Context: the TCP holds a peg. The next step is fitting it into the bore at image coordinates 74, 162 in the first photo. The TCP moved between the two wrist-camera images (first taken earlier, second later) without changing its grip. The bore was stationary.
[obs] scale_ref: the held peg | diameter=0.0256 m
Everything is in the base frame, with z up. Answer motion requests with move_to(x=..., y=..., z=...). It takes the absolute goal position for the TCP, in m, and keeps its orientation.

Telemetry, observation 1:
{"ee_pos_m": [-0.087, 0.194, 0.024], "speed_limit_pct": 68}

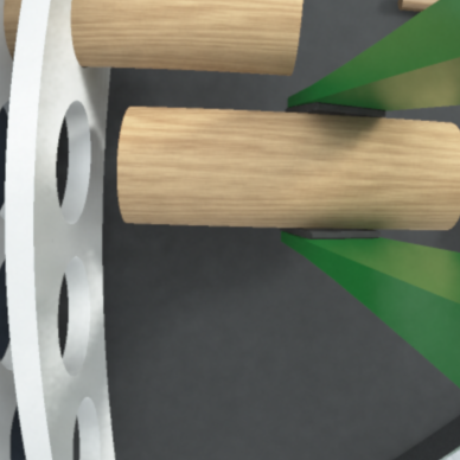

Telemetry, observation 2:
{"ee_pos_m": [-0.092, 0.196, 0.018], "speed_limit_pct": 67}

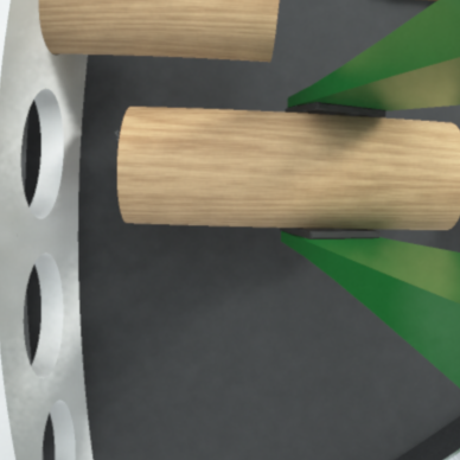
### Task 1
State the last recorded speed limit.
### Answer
67%

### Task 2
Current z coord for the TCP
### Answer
0.018

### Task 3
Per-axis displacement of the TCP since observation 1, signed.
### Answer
[-0.005, 0.002, -0.006]
